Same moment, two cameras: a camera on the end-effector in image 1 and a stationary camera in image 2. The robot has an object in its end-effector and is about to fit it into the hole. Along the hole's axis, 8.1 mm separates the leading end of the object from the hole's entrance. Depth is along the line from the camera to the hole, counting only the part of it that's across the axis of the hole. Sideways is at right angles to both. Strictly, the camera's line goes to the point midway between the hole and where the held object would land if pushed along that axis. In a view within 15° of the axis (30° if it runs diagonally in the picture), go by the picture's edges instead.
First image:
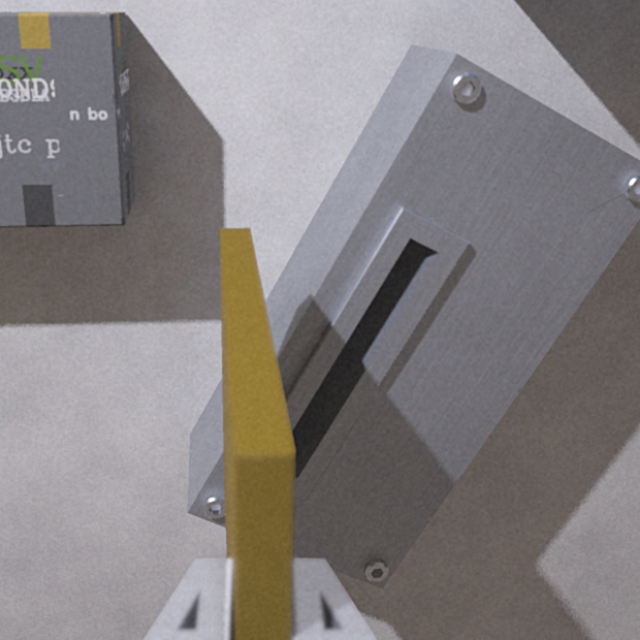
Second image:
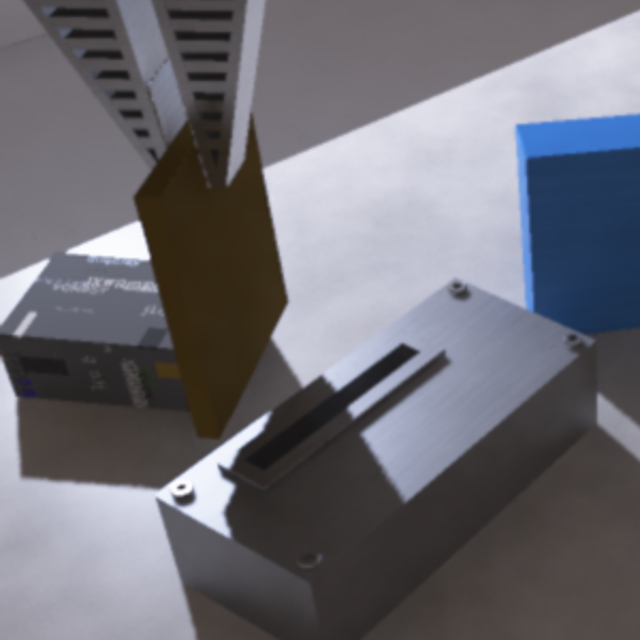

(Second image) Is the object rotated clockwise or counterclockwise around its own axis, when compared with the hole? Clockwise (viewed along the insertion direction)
Counterclockwise
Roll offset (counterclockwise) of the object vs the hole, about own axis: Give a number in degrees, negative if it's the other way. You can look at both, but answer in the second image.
28
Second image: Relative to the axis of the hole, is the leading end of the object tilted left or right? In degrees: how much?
0°
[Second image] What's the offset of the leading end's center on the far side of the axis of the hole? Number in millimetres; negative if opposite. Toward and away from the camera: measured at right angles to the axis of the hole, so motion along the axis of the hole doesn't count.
15.4
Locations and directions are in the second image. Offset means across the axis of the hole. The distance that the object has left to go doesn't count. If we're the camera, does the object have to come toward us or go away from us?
toward us
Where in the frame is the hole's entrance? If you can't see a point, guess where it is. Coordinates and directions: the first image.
[351, 364]
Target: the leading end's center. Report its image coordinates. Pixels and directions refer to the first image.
[236, 367]
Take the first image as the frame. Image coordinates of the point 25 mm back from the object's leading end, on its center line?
[241, 427]
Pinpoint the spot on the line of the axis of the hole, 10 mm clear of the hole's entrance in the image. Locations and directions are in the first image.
[359, 384]
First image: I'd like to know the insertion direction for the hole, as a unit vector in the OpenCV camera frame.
[-0.07, -0.31, 0.95]
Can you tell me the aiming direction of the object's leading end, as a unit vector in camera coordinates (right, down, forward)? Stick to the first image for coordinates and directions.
[-0.07, -0.31, 0.95]
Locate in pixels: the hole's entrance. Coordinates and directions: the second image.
[336, 403]
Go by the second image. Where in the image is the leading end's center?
[245, 366]
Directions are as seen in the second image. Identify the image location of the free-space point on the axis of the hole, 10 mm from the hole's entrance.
[332, 378]
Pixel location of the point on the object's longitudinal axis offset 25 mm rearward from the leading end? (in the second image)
[231, 302]
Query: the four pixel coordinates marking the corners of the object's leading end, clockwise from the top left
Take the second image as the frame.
[268, 300], [289, 302], [219, 440], [197, 438]
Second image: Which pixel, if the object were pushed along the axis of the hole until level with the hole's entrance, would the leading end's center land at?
[250, 386]
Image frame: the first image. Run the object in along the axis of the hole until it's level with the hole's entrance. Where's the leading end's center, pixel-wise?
[235, 351]
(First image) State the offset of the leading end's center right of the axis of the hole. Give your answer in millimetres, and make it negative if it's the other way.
-26.6
